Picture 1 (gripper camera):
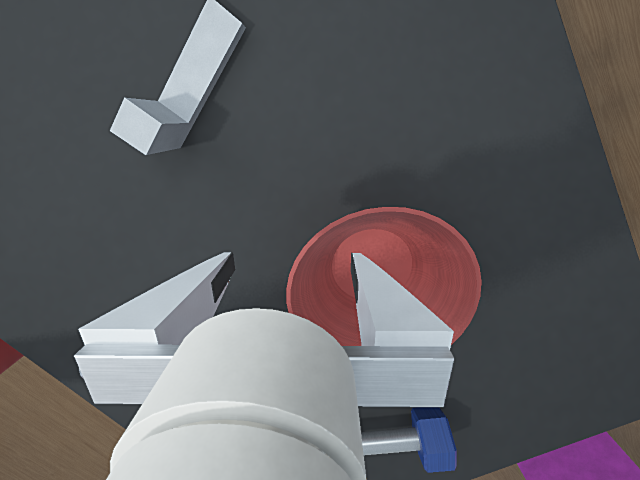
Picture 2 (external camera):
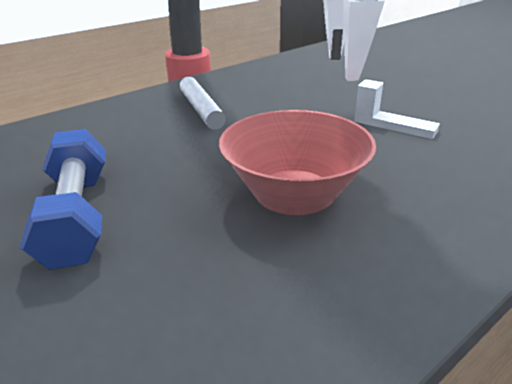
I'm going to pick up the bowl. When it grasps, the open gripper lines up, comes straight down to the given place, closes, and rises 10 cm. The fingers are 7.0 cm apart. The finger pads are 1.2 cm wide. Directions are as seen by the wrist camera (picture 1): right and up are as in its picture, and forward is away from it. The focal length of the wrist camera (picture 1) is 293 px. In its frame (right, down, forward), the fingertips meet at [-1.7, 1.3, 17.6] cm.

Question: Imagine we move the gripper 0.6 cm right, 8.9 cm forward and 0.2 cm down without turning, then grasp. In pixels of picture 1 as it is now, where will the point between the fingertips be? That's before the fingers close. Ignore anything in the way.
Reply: [308, 256]

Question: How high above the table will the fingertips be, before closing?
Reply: 3.3 cm

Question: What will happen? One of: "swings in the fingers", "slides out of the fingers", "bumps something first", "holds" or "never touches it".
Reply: swings in the fingers

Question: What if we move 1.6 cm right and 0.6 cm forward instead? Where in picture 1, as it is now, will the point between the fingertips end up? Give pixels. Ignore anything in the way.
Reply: [319, 260]

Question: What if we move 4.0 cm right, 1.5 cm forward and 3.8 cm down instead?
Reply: [355, 318]

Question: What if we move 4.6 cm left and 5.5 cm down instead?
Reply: [215, 352]

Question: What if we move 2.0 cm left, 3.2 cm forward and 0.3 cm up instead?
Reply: [267, 253]

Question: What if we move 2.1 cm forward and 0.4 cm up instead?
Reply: [295, 252]

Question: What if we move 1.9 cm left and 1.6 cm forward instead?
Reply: [265, 259]

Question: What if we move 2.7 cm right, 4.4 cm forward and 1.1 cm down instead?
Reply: [333, 271]

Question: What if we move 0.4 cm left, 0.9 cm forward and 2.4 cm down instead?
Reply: [287, 298]
